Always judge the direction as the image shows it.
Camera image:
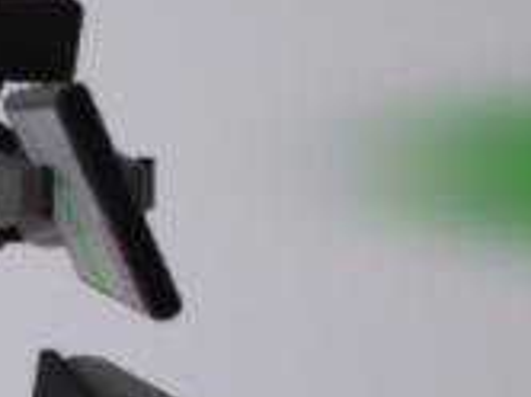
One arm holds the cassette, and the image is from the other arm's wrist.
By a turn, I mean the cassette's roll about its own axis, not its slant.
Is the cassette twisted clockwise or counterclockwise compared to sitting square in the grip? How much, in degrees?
24.1° counterclockwise
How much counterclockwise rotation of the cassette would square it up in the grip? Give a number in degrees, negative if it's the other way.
-24.1
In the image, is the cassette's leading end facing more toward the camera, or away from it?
Toward
